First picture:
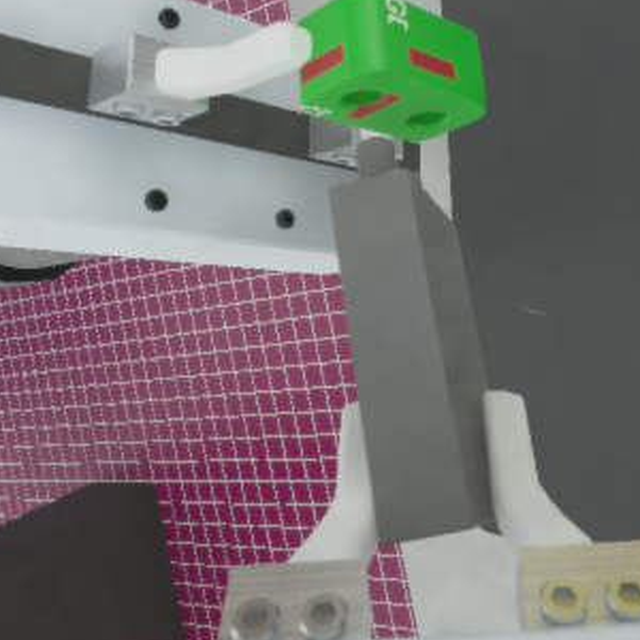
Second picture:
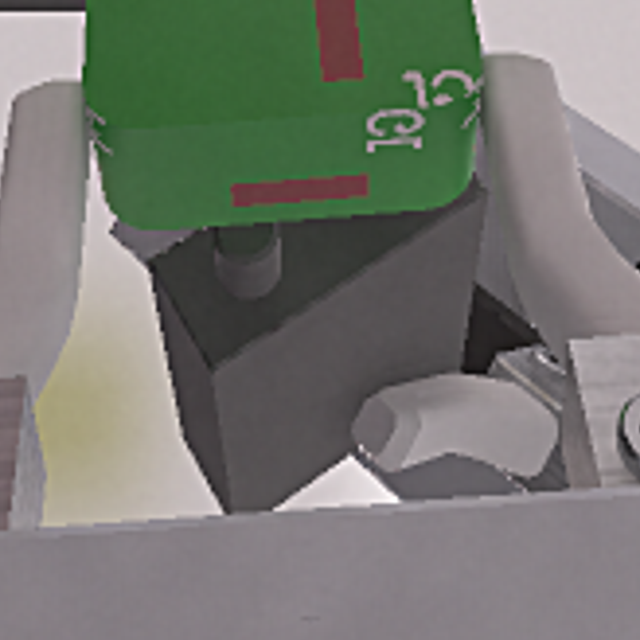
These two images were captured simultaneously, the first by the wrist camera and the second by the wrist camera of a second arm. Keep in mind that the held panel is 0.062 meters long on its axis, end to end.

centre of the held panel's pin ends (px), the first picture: (389, 160)
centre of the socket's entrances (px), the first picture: (396, 111)
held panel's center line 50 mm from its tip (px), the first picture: (439, 446)
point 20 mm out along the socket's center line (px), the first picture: (407, 213)
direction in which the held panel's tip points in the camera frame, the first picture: [-0.18, -0.92, 0.36]
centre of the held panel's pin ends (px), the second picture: (319, 182)
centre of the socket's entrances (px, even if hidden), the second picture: (283, 124)
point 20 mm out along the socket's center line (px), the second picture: (289, 237)
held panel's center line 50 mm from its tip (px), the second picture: (322, 373)
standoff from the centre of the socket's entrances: 1.03 cm
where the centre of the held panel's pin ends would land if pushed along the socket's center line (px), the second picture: (318, 121)
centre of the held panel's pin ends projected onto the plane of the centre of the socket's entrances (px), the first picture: (384, 107)
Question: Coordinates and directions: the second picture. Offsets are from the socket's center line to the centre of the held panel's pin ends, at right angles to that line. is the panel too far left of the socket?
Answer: no
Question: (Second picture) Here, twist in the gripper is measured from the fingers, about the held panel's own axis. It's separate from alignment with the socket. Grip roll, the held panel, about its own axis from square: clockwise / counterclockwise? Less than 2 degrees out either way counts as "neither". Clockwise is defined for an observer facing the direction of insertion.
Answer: counterclockwise
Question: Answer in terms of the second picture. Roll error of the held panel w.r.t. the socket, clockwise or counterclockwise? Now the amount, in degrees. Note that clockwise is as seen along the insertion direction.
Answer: clockwise, 28 degrees
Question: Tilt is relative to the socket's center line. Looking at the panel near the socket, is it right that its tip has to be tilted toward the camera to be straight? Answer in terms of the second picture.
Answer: No
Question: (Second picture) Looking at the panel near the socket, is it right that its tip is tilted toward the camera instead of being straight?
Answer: Yes
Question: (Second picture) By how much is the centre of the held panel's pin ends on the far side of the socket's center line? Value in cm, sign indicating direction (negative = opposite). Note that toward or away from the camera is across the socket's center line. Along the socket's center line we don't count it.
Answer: 0.01
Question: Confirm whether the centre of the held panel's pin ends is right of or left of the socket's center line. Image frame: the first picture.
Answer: left
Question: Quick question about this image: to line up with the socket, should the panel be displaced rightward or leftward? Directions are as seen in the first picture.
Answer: It should be displaced rightward.
